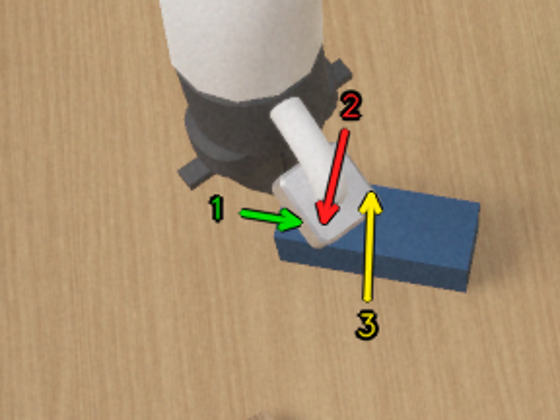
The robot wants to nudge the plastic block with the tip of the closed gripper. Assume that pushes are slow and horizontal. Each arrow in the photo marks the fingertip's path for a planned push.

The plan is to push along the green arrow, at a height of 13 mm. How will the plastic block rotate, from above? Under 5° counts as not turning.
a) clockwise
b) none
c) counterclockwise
b
